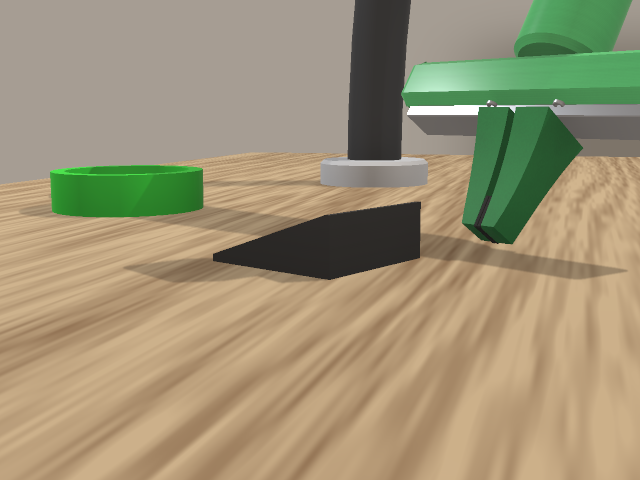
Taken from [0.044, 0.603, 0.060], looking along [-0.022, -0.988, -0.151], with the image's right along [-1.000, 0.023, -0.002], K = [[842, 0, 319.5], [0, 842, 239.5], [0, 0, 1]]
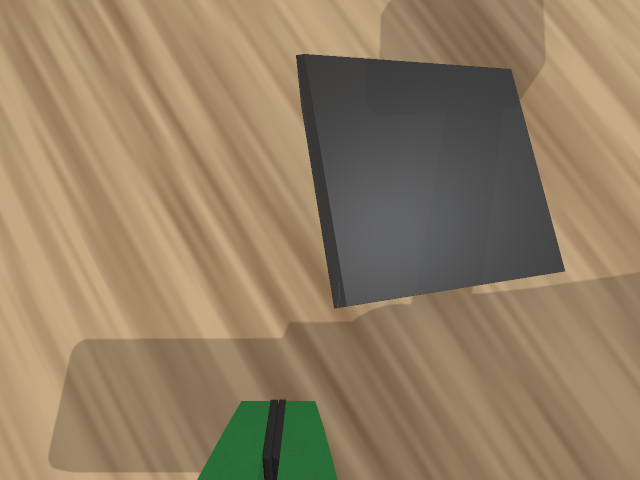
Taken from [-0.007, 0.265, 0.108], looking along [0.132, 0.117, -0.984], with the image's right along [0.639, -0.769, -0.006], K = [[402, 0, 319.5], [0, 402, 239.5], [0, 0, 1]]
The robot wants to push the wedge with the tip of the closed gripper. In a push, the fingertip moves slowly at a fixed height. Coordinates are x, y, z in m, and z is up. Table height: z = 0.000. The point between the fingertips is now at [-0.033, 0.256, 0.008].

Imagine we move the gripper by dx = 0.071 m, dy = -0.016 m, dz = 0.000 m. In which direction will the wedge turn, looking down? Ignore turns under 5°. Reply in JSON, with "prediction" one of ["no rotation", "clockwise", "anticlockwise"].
{"prediction": "anticlockwise"}

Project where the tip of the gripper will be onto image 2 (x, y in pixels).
[510, 236]

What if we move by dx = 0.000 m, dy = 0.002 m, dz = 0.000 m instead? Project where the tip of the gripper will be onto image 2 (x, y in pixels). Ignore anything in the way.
[274, 419]
